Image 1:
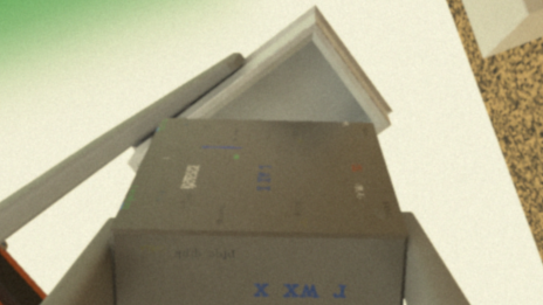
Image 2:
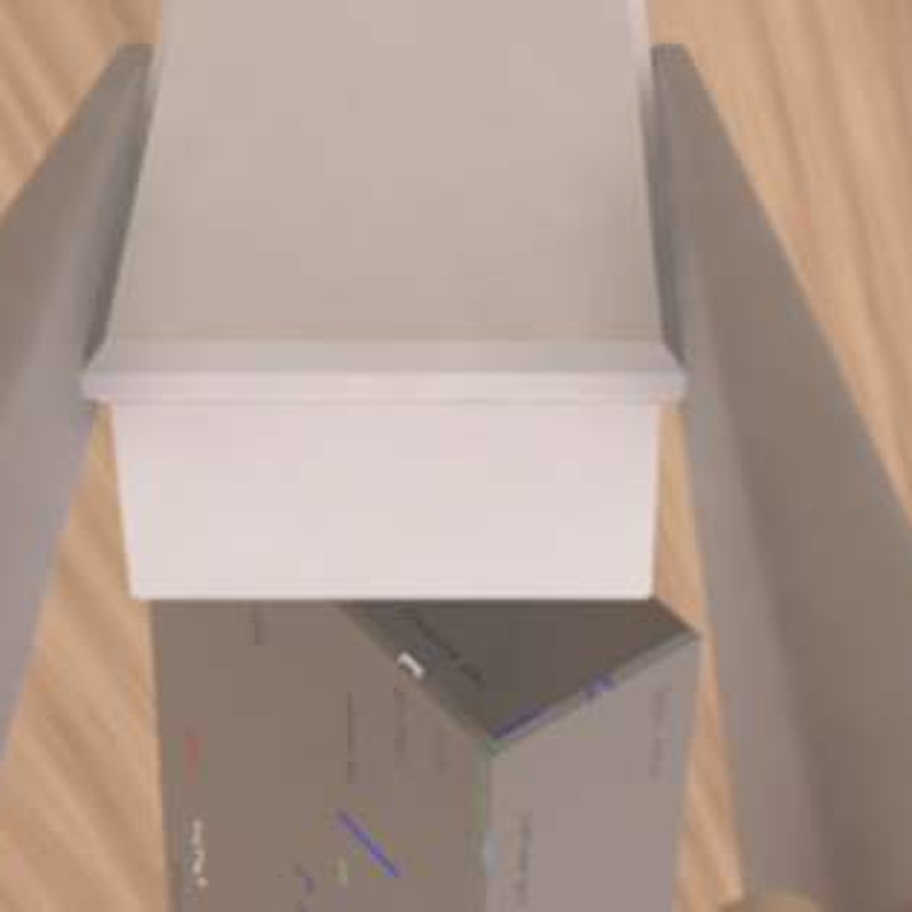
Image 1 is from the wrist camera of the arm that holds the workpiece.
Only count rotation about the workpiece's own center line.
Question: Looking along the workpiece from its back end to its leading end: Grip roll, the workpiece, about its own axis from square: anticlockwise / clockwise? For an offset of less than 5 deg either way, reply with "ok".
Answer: ok

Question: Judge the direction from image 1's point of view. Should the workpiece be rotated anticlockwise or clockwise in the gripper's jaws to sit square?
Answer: anticlockwise
